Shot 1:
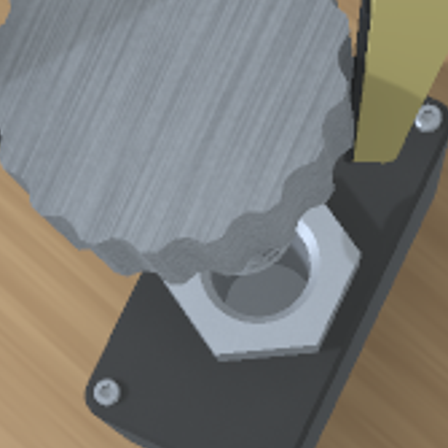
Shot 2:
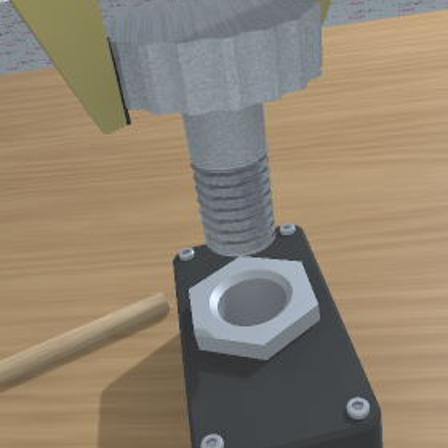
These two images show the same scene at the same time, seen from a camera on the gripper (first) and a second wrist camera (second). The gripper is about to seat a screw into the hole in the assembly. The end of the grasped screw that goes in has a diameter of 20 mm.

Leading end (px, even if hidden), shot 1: (243, 225)
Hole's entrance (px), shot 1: (259, 263)
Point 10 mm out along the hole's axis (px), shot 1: (255, 246)
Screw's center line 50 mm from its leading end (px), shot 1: (174, 92)
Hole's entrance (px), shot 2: (250, 296)
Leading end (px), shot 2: (240, 238)
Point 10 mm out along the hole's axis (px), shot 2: (244, 270)
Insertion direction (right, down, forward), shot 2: [0.17, 0.75, 0.64]
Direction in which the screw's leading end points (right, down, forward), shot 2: [0.11, 0.80, 0.59]
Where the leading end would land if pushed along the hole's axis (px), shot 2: (254, 294)
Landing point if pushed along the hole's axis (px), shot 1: (253, 263)

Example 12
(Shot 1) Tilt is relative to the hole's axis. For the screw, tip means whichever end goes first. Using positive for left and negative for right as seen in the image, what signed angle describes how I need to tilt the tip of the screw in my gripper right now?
6°

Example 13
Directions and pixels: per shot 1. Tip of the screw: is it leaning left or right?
Right.

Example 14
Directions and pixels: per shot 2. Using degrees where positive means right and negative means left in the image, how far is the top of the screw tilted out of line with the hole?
4°

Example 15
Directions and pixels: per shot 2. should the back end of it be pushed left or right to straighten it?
left
